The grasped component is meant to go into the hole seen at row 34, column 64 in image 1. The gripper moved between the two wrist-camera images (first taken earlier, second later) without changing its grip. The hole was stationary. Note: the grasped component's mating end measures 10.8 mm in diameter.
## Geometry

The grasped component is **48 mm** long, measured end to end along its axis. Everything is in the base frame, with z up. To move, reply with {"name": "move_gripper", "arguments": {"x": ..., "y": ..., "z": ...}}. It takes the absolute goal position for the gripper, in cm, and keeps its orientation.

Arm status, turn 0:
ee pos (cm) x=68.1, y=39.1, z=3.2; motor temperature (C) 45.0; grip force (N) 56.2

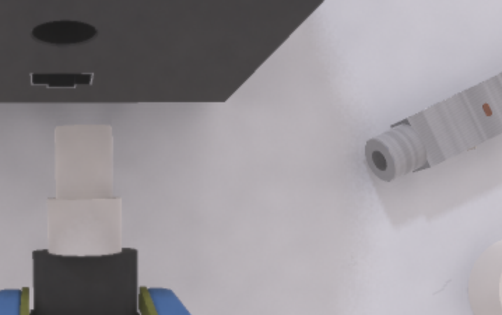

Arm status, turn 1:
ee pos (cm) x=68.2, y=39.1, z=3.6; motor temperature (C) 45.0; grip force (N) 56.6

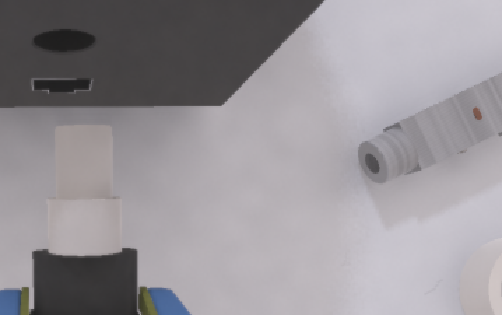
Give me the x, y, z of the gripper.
x=68.2, y=39.1, z=3.6
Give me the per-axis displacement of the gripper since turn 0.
x=0.1, y=0.0, z=0.4
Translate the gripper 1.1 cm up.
{"name": "move_gripper", "arguments": {"x": 68.2, "y": 39.1, "z": 4.7}}
